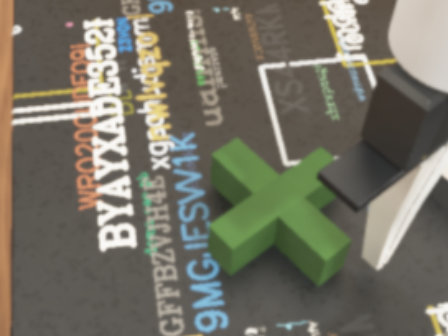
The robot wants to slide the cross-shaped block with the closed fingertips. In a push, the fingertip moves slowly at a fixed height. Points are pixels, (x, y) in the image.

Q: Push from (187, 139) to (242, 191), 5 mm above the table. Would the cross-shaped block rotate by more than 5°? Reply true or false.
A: false
